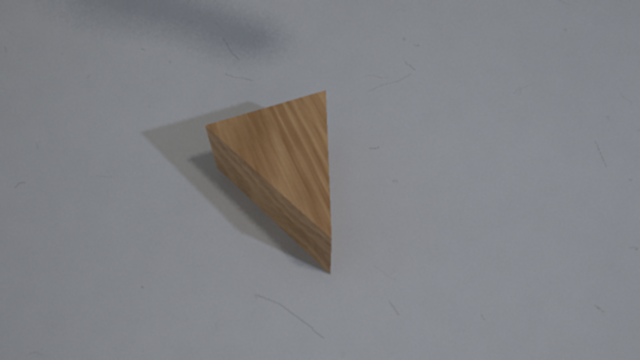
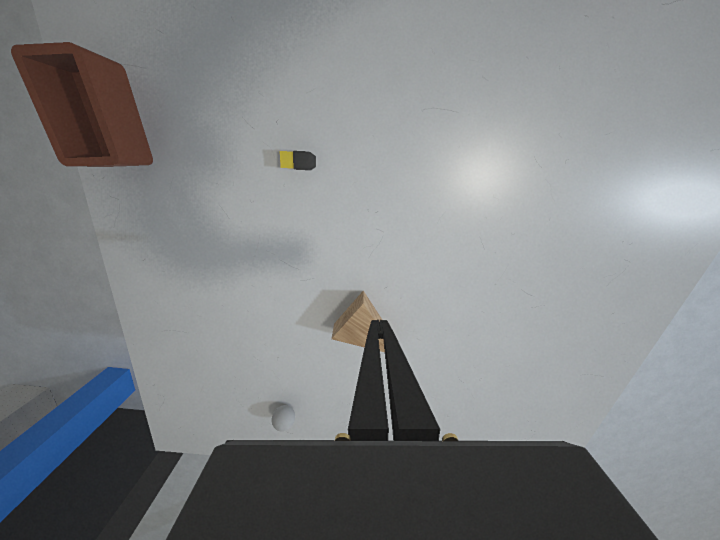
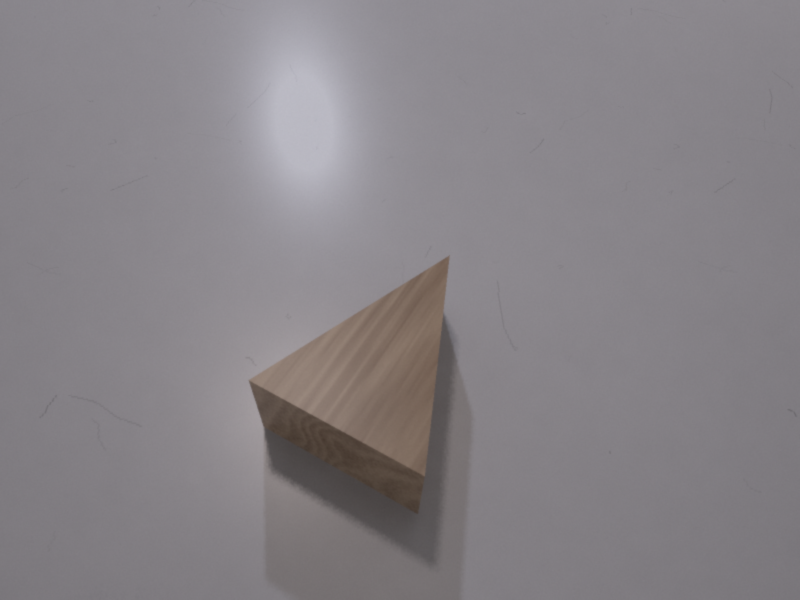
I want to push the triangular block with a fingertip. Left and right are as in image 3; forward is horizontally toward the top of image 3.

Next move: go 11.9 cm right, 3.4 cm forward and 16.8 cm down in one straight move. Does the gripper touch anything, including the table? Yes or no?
Yes
